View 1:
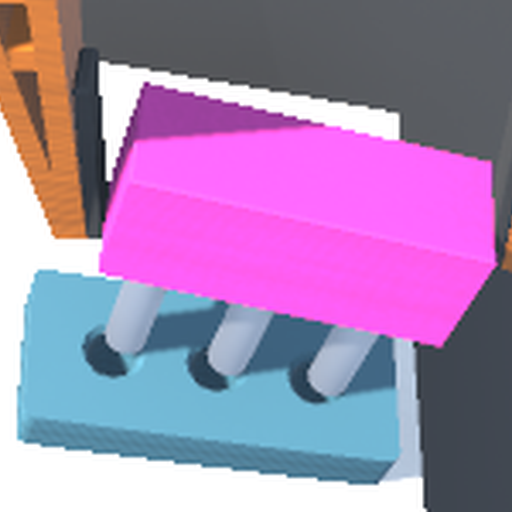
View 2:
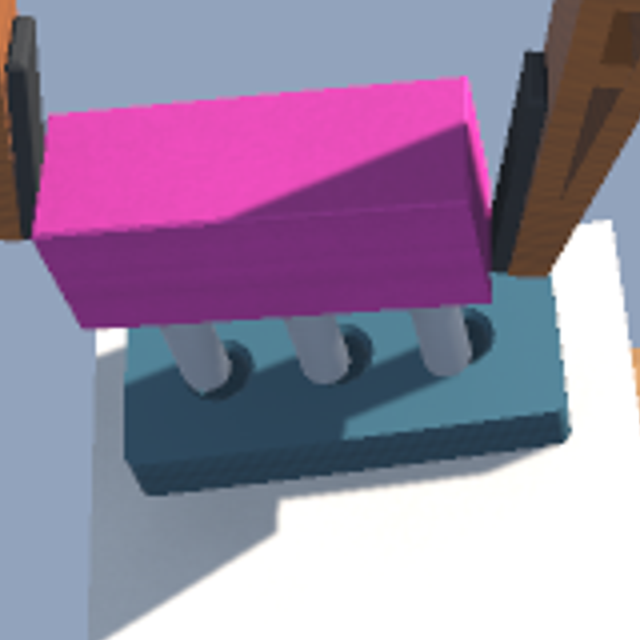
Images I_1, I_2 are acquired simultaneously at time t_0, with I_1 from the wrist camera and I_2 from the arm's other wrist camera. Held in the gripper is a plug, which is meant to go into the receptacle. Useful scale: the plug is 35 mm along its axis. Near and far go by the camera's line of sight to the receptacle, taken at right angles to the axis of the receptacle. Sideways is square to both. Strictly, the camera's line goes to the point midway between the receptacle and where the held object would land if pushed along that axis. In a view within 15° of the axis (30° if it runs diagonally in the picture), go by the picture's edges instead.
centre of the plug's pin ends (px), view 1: (227, 357)
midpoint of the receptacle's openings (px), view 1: (217, 365)
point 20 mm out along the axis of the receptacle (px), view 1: (265, 271)
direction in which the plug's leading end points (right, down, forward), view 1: [-0.25, 0.57, 0.78]
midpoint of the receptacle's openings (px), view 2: (337, 354)
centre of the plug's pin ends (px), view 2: (326, 363)
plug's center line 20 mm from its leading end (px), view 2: (285, 253)
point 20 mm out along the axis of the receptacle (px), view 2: (297, 238)
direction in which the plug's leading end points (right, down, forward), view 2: [0.25, 0.54, 0.81]
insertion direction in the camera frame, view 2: [0.25, 0.56, 0.79]
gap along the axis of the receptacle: 0.0003 m
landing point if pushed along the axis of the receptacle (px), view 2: (326, 364)
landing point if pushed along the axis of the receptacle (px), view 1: (226, 358)
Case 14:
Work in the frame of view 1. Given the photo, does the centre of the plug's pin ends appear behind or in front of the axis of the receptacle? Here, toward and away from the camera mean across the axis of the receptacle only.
behind
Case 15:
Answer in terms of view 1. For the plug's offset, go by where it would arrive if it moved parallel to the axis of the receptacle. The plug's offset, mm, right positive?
0.7 mm
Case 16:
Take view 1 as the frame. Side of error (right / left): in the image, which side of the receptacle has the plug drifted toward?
Right
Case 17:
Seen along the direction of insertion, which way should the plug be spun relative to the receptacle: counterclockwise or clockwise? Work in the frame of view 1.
It should be spun counterclockwise.
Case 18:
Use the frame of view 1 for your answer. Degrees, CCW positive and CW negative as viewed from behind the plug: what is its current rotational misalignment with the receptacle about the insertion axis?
-5°
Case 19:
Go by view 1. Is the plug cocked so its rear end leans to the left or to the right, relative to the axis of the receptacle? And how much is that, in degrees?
1 degree left
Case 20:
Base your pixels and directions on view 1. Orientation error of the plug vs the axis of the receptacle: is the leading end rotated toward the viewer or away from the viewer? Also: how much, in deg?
2 degrees toward
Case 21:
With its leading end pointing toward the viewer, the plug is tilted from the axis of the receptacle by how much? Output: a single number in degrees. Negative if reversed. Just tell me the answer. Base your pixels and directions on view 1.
2
